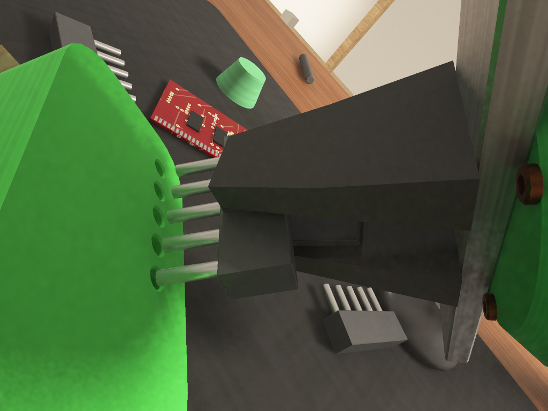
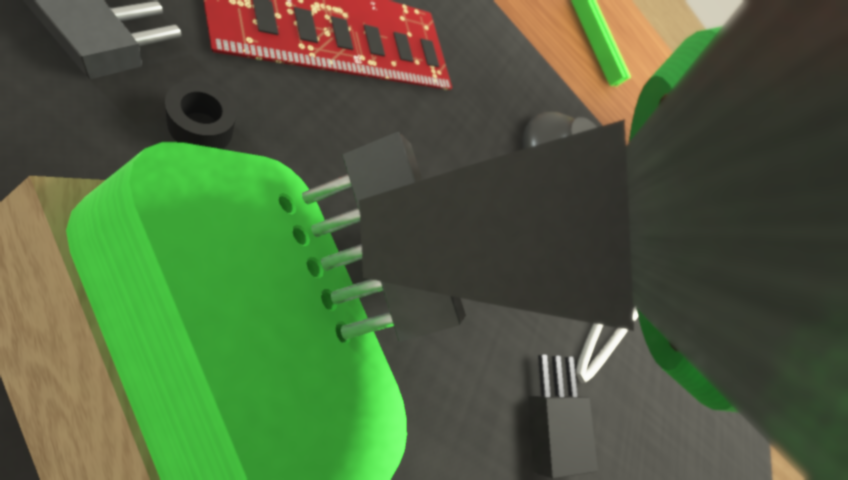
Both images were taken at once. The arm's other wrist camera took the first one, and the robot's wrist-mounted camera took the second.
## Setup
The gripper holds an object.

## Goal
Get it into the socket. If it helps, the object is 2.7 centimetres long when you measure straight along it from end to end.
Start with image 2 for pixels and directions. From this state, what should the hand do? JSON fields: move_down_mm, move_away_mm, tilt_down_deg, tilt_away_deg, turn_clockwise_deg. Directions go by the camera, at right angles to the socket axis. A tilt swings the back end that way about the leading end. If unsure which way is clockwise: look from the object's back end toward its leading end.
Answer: {"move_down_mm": -0.4, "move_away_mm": -1.1, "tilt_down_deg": -7, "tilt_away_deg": -6, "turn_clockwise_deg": -4}
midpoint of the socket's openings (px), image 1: (159, 216)
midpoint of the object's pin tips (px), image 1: (169, 217)
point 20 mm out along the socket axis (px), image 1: (241, 187)
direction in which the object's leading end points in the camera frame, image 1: [-0.98, 0.17, 0.08]
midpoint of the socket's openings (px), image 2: (315, 267)
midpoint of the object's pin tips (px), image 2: (325, 264)
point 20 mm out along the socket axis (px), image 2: (387, 231)
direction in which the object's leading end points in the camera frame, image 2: [-0.92, 0.31, 0.22]
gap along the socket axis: 2 mm
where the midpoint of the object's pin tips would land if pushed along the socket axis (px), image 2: (318, 267)
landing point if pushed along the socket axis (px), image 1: (161, 220)

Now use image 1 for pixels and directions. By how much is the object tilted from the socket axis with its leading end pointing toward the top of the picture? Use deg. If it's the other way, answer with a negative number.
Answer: 9
